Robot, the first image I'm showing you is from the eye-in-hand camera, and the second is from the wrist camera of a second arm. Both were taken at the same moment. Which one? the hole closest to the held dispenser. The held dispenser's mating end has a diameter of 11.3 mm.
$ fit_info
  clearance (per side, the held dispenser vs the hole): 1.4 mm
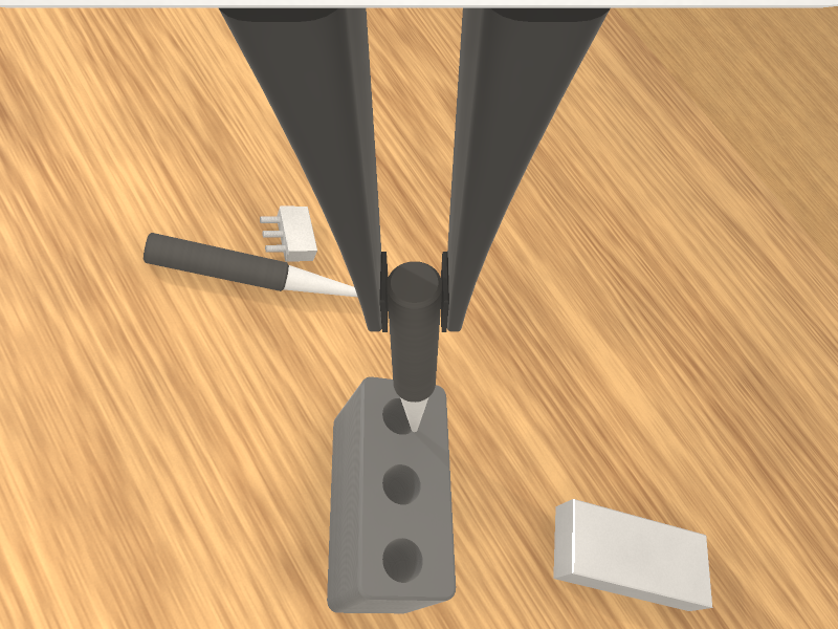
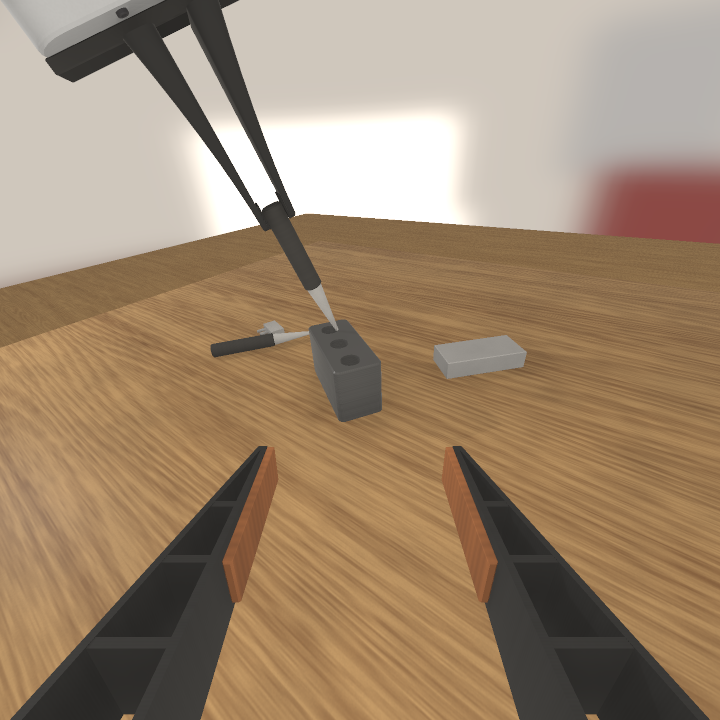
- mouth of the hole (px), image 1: (400, 416)
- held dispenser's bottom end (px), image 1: (414, 429)
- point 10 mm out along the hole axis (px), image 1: (409, 406)
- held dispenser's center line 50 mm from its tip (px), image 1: (414, 372)
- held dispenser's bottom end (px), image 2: (337, 329)
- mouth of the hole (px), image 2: (329, 329)
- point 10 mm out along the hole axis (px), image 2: (328, 318)
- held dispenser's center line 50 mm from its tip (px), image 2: (308, 276)
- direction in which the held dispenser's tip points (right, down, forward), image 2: [0.37, 0.72, 0.59]
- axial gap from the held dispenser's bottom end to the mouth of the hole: 1.0 mm
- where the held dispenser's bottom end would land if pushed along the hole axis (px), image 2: (337, 330)
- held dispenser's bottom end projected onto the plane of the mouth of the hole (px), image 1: (413, 430)
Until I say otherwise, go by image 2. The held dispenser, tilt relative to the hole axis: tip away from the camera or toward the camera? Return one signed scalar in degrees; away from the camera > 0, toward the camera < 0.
5
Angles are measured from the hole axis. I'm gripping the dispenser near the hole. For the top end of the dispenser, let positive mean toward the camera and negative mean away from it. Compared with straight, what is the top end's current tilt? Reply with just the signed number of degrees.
5
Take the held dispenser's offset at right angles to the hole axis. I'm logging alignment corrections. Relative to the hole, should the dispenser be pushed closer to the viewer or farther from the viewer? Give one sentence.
It should be pushed farther from the viewer.
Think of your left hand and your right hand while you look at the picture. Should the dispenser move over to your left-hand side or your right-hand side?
It should move over to the left-hand side.
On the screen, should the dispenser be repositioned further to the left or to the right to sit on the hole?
It should be repositioned further to the left.
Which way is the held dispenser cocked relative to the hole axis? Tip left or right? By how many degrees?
right, 20°
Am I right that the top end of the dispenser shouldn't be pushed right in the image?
No
